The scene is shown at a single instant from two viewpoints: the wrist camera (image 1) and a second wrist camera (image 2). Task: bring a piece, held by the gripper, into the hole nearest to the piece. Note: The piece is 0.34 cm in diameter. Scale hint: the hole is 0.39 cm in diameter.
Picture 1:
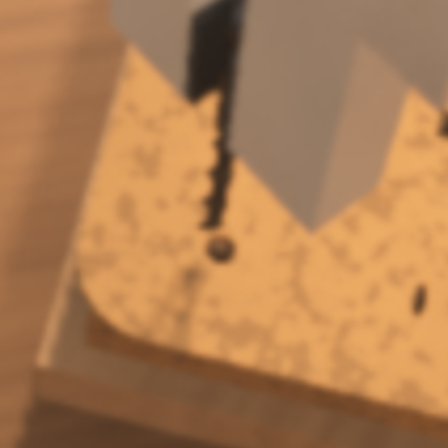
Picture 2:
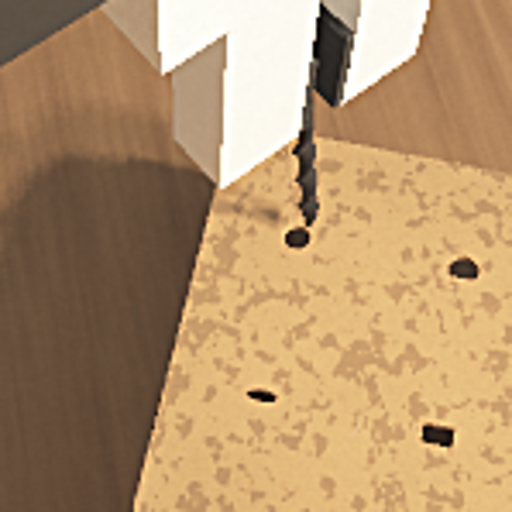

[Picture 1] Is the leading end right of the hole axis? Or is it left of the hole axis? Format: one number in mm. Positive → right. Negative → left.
-2.1

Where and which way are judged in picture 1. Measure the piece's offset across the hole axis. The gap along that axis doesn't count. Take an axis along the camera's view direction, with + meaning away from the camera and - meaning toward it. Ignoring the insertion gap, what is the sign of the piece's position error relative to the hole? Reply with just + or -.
+

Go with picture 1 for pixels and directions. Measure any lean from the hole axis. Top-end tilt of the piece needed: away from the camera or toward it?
The top end needs tilting 4° away from the camera.

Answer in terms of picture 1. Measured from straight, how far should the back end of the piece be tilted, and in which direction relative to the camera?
4°, away from the camera

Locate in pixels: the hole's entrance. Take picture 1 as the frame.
(220, 250)

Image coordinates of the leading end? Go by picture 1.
(209, 226)

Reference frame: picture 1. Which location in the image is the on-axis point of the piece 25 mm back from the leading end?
(225, 145)

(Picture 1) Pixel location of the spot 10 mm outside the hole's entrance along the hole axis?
(228, 217)

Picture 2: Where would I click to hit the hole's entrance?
(296, 236)

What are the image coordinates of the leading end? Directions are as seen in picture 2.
(308, 217)

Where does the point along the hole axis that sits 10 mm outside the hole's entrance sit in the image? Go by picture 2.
(298, 210)

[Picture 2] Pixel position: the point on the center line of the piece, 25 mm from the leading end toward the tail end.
(303, 138)

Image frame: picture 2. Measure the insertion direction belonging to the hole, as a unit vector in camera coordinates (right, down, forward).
[0.06, 0.47, 0.88]

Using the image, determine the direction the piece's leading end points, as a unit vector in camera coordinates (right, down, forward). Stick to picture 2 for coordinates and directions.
[0.11, 0.49, 0.86]

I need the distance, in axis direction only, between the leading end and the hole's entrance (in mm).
3.4 mm

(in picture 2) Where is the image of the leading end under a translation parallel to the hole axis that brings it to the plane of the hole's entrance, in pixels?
(307, 226)

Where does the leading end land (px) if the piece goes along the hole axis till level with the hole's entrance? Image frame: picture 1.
(207, 236)

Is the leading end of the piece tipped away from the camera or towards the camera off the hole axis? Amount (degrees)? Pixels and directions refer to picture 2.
Towards, 1 deg
